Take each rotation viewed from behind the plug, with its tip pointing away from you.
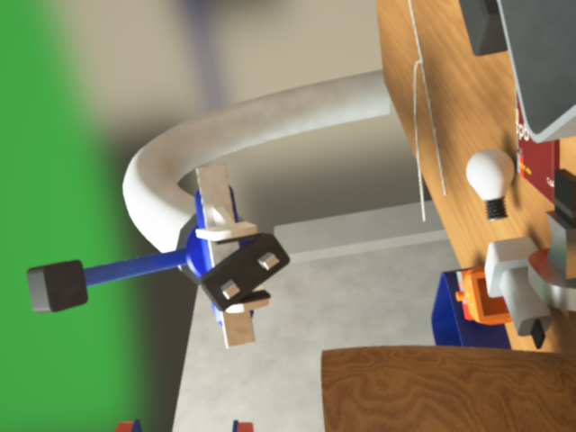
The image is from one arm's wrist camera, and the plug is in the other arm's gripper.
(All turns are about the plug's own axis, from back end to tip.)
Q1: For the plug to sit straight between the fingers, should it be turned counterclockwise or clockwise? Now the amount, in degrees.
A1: 25.9° counterclockwise
